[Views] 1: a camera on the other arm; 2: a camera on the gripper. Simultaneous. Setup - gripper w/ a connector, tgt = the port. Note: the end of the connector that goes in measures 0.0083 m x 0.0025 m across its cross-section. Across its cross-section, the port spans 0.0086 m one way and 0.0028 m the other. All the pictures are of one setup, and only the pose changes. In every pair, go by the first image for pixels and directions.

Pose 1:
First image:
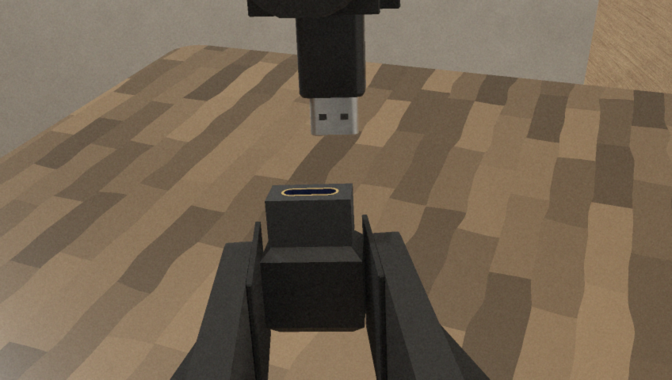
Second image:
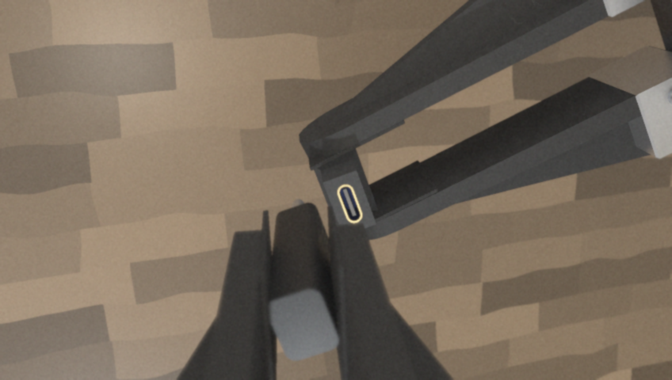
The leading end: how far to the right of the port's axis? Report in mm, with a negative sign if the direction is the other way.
4.7
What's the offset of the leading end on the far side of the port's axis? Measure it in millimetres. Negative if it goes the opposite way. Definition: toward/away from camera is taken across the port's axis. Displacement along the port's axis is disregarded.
9.3
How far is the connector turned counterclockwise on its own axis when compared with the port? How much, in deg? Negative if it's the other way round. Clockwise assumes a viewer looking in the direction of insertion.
-0.7
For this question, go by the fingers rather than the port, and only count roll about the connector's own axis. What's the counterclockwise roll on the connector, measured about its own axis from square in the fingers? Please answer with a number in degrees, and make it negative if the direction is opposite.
16.8
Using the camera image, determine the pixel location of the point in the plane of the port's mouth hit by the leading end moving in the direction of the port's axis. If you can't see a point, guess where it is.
(336,172)

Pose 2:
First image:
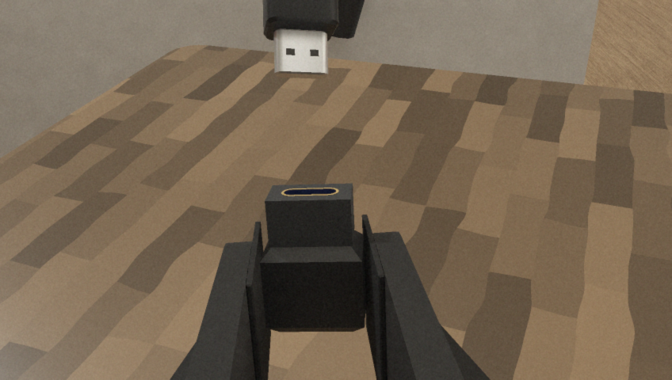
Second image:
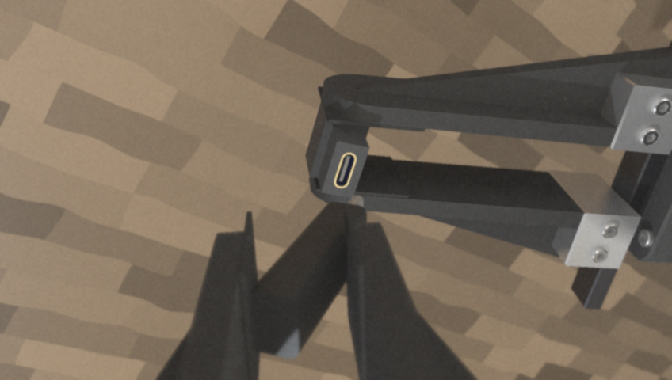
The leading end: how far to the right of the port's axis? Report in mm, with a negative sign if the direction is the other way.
-0.1
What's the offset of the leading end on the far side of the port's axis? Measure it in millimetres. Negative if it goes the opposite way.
0.0
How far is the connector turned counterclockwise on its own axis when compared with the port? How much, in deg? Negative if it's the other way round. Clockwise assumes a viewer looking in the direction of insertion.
17.3
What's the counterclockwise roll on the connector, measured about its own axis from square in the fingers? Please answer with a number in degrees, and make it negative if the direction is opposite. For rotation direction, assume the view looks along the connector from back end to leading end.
-1.6
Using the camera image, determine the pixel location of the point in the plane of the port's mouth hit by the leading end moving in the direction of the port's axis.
(309,192)

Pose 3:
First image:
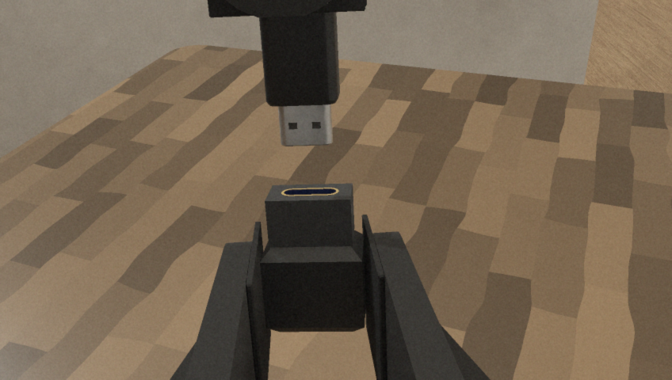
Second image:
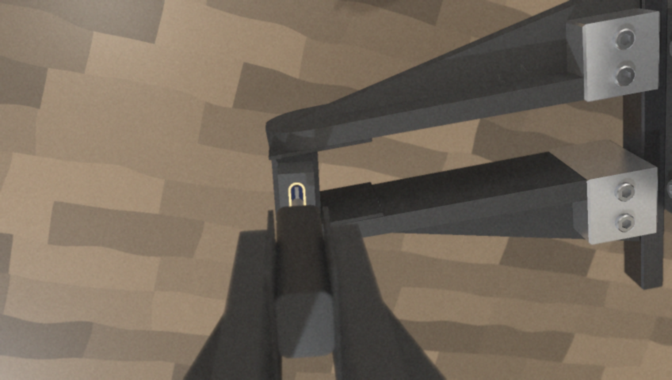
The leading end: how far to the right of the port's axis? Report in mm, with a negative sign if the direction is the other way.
0.0
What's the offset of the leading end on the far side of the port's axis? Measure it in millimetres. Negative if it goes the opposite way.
0.0
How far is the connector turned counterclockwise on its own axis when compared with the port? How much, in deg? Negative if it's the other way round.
0.0
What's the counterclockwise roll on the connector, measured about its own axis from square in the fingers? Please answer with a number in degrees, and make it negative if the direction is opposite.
0.0
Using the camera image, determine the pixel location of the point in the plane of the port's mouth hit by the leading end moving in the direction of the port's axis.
(310,192)

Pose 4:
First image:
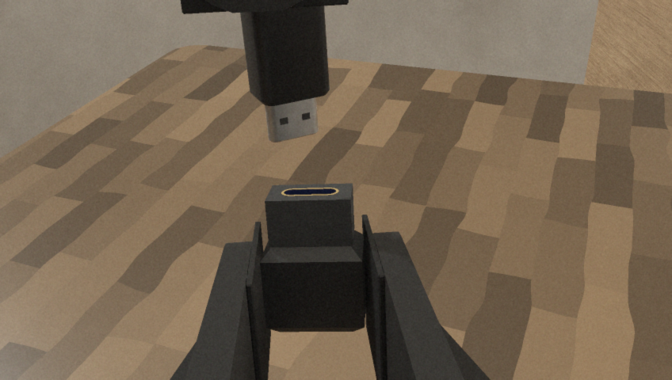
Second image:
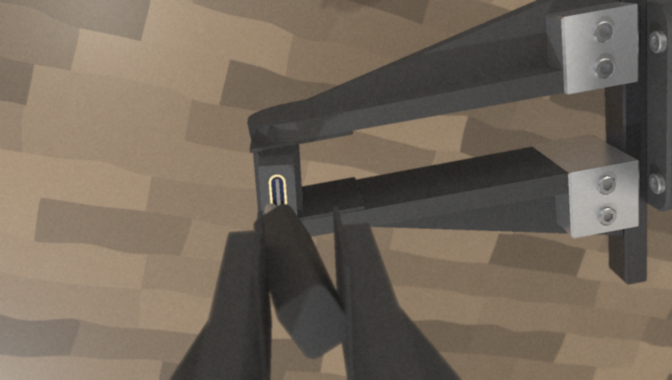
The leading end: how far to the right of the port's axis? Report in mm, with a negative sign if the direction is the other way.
-2.0
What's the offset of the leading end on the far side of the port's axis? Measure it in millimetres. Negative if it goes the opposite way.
0.4
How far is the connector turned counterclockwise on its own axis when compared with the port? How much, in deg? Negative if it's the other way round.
28.4
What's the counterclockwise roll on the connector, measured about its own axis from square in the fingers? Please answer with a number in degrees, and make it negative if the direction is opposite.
28.4
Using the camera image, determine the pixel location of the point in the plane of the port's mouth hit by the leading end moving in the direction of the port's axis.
(297,192)

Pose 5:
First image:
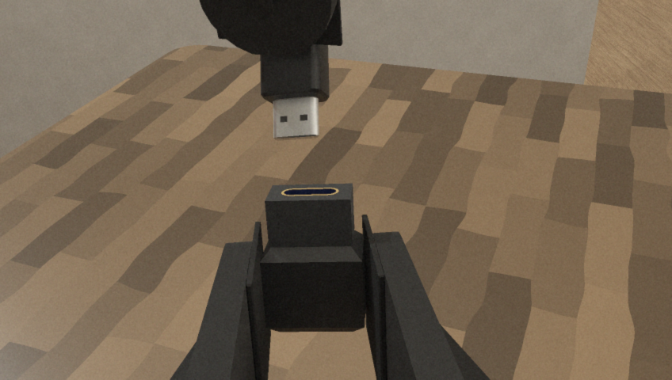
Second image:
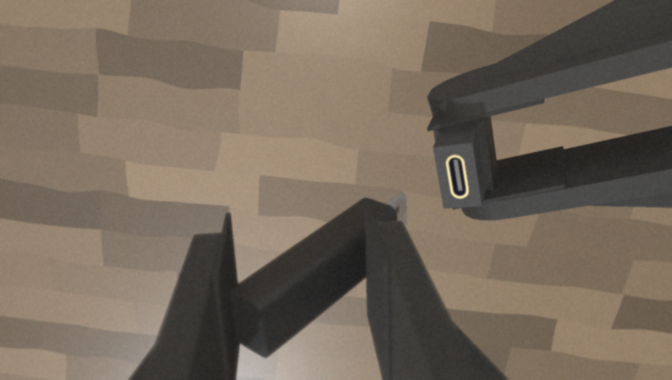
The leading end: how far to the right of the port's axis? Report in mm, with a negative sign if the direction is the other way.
-1.7
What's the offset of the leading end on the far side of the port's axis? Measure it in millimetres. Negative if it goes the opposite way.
10.9
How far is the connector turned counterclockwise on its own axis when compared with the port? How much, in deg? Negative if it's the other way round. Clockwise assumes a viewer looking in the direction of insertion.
-10.3
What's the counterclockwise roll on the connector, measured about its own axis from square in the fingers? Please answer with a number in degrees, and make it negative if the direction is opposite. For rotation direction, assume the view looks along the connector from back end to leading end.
5.0
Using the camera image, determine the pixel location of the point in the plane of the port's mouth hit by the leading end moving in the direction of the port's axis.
(298,172)
